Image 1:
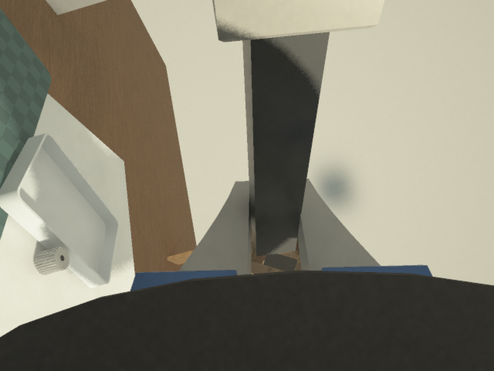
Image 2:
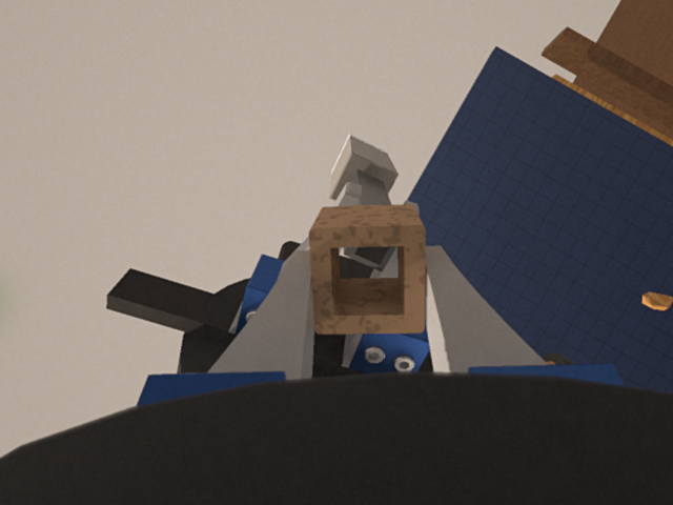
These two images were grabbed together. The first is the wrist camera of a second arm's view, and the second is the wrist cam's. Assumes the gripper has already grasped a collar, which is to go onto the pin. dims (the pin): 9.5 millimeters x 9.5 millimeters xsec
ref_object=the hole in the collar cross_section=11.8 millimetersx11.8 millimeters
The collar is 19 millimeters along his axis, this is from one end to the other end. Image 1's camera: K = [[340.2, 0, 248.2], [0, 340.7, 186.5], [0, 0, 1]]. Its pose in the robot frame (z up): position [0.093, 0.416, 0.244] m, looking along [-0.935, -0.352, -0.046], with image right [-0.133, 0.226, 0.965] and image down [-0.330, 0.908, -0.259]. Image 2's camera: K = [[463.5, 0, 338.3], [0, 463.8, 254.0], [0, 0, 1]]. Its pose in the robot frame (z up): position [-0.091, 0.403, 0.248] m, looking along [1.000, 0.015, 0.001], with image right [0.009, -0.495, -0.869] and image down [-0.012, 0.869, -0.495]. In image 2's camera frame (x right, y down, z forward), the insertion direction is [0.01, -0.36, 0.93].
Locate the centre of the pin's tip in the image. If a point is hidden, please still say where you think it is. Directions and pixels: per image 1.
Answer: (272, 240)
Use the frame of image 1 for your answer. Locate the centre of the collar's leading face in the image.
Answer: (277, 246)
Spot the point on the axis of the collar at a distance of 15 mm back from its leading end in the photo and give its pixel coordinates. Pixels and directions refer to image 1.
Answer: (279, 268)
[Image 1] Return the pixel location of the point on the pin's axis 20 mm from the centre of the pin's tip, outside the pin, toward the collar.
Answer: (270, 274)
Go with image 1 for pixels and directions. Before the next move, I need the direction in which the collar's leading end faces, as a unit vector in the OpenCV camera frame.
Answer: [-0.11, -0.58, -0.81]
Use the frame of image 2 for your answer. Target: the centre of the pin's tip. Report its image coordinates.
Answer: (373, 247)
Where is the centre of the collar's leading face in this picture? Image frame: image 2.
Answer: (368, 250)
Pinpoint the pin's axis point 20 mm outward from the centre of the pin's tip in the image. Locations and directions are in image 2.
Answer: (380, 288)
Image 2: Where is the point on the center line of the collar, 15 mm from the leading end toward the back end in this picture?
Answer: (367, 274)
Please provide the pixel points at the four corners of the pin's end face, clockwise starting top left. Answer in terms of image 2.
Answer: (367, 230), (392, 241), (379, 265), (354, 254)
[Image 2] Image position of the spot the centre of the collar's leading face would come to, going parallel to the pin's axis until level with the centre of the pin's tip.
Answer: (367, 242)
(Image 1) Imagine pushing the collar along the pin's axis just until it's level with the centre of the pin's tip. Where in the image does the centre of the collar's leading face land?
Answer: (278, 237)
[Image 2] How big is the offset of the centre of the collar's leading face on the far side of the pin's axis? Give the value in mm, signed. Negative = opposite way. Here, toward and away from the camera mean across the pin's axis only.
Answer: -1.4
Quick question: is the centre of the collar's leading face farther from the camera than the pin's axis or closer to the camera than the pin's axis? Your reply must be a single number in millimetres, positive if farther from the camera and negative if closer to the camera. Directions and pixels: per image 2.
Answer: -1.4
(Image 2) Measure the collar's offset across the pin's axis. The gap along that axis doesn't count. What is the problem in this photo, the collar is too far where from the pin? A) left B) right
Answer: A
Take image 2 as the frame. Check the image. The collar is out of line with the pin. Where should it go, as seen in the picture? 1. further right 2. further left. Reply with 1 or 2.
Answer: 1
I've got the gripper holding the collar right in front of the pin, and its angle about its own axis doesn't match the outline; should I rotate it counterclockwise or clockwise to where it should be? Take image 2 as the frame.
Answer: Rotate it 28° clockwise.
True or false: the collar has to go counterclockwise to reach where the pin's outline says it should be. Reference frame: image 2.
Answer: False.
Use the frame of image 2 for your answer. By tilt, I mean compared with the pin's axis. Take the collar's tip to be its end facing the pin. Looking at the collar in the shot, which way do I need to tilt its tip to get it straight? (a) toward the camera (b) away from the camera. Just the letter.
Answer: a
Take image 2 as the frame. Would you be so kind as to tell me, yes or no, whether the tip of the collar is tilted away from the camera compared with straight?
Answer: Yes
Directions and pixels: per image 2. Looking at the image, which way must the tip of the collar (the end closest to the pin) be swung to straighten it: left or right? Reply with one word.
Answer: left
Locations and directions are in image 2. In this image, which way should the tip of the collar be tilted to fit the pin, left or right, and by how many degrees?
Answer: Left, 2 degrees
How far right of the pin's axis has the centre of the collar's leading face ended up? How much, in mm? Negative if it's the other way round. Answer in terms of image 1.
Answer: 1.6
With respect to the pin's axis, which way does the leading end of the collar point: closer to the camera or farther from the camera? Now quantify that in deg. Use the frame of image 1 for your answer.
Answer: closer, 4°
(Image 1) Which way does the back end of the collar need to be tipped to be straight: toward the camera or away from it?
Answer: The back end needs to be tipped toward the camera.
